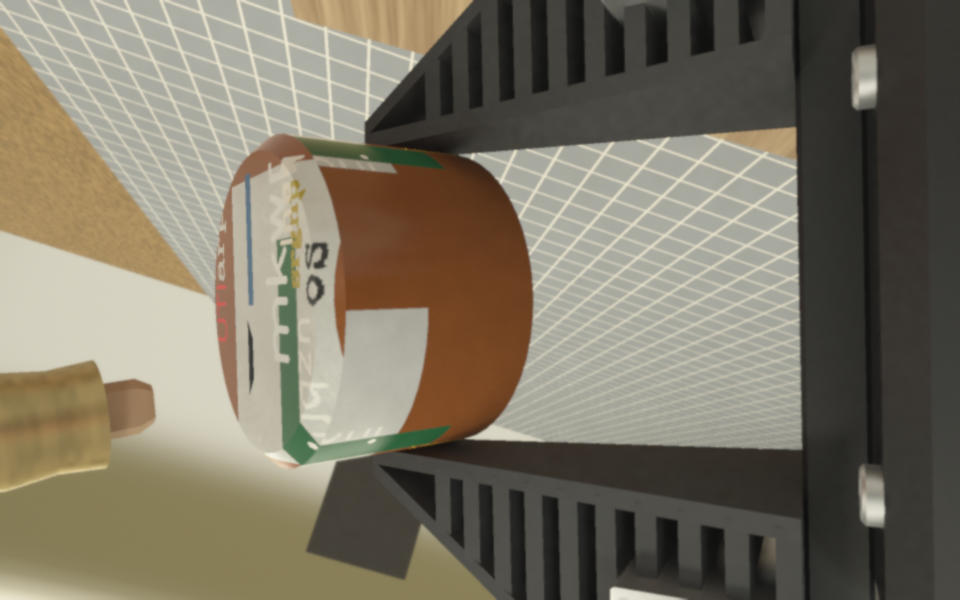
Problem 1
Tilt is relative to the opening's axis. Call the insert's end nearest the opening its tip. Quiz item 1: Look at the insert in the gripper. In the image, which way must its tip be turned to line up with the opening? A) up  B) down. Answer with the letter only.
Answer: B

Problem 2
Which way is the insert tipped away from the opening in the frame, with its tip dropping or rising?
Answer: rising

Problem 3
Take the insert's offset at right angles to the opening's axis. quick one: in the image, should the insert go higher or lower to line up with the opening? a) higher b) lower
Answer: a

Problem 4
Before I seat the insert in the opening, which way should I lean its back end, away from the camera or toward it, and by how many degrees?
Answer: Away from the camera, by 5 degrees.

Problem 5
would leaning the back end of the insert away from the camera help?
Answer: yes

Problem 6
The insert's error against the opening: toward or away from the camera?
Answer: Away

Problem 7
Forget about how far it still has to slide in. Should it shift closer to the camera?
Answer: Yes
